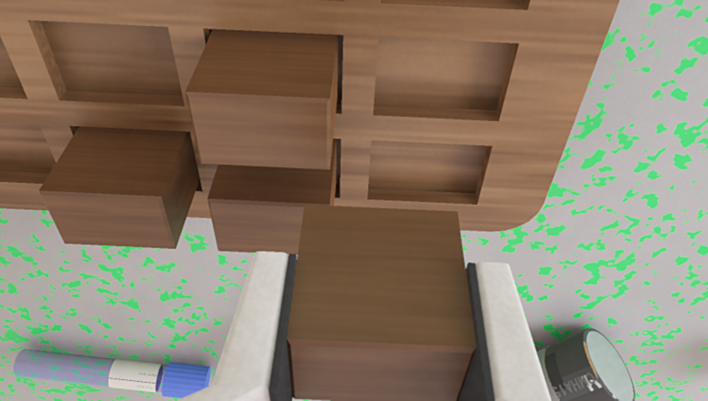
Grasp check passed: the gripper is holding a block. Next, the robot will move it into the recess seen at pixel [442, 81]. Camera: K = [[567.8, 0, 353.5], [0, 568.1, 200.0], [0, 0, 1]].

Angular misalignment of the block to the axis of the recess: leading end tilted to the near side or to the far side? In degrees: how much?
0 degrees

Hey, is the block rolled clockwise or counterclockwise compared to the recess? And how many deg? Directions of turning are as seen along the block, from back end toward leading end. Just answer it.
0 degrees

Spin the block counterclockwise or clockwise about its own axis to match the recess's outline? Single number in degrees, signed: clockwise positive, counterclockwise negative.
0

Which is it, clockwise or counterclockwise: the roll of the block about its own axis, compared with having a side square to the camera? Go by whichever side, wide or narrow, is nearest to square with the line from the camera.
Clockwise

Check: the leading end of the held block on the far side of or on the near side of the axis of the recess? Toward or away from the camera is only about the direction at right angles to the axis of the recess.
Far side

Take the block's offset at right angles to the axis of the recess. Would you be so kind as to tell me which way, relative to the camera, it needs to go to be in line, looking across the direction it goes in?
Toward the camera

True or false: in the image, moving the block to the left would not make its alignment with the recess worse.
False
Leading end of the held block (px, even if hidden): (377, 238)
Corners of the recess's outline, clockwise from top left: (378, 36), (519, 43), (498, 121), (373, 115)
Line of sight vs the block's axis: 48 degrees
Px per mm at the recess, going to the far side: 4.3
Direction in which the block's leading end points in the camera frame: [0.03, -0.70, 0.72]
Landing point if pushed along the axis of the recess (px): (378, 116)
